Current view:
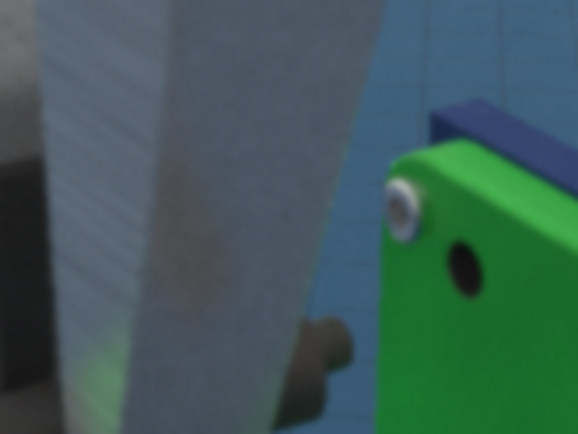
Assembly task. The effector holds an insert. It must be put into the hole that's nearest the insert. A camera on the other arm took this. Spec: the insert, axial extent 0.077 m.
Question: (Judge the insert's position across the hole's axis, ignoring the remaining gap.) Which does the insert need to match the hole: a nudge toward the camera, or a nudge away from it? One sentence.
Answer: It needs a nudge away from the camera.
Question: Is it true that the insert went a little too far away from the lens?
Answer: No
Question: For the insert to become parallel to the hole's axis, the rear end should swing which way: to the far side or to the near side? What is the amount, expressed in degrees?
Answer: Near side, 3°
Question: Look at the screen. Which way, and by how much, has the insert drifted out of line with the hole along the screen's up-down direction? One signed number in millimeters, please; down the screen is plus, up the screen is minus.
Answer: +2.7 mm
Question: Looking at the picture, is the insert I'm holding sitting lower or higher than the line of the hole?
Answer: lower
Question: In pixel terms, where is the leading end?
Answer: [341, 340]
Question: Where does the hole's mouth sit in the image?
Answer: [464, 269]
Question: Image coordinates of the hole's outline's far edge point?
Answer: [449, 274]
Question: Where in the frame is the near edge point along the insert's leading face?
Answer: [352, 337]
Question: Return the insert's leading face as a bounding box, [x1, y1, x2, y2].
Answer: [327, 316, 354, 364]
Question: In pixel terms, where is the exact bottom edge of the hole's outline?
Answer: [473, 297]
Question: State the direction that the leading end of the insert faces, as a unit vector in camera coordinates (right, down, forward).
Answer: [0.84, -0.25, 0.48]
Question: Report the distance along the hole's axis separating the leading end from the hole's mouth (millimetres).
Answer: 15.8 mm
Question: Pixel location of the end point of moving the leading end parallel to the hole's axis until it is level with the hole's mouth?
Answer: [488, 293]
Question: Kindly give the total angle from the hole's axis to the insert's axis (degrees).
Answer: 3°
